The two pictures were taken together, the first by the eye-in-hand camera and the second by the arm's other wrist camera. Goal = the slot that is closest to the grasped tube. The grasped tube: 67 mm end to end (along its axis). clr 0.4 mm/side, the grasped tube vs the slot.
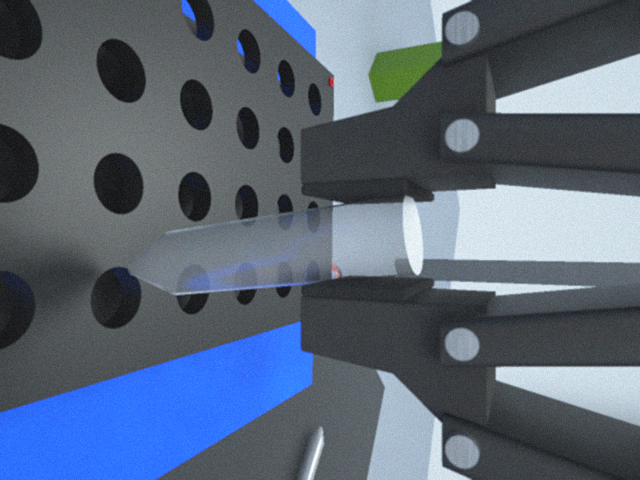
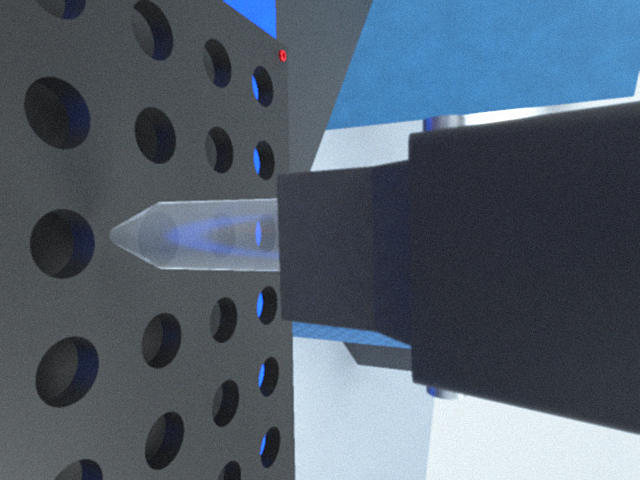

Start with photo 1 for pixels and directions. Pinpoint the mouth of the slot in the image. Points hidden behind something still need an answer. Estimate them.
(117, 297)

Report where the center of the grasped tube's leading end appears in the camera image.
(133, 267)

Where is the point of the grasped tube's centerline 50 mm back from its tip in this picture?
(326, 244)

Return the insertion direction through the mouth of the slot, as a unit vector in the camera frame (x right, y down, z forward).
[-0.91, 0.00, 0.41]

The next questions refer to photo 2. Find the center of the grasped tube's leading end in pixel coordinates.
(115, 235)

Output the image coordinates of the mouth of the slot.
(64, 243)

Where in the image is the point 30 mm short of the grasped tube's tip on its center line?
(233, 235)

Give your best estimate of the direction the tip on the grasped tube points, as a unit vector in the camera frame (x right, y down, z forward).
[-0.95, 0.00, 0.31]

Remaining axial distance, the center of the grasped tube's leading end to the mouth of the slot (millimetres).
7 mm

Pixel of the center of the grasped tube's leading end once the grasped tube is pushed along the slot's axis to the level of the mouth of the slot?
(94, 235)

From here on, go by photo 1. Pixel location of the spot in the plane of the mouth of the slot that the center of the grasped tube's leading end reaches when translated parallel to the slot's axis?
(113, 267)

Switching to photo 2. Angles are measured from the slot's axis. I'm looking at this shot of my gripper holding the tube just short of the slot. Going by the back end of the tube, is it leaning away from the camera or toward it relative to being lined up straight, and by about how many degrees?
Away from the camera, 7°

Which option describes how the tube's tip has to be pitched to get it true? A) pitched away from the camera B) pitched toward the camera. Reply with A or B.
A

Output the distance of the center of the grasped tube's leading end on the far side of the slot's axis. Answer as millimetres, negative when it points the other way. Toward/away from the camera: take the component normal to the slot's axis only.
7

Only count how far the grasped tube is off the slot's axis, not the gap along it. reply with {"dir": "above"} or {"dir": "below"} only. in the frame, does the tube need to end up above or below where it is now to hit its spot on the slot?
{"dir": "below"}

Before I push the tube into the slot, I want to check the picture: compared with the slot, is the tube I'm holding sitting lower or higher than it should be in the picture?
higher
